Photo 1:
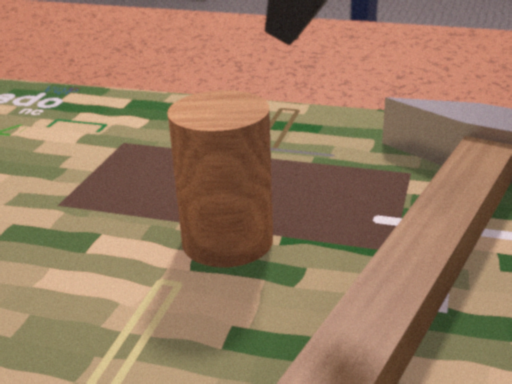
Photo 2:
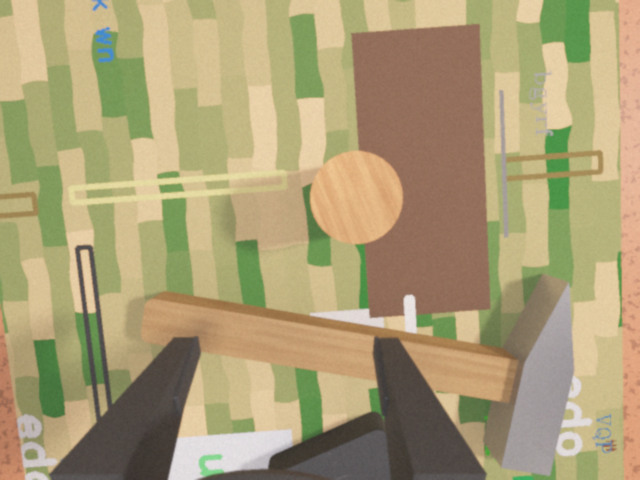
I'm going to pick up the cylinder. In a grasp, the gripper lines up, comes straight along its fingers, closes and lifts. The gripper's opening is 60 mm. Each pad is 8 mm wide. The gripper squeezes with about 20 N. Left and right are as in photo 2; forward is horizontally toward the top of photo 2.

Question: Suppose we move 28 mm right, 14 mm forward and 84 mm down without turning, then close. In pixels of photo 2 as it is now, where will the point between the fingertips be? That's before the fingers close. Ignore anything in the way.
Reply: (348, 267)

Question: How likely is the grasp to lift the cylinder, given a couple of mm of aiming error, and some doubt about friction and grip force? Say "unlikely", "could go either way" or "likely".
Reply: unlikely

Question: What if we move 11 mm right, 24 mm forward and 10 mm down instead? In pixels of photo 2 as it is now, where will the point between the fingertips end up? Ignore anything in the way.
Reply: (319, 272)

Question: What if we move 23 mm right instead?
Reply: (352, 344)
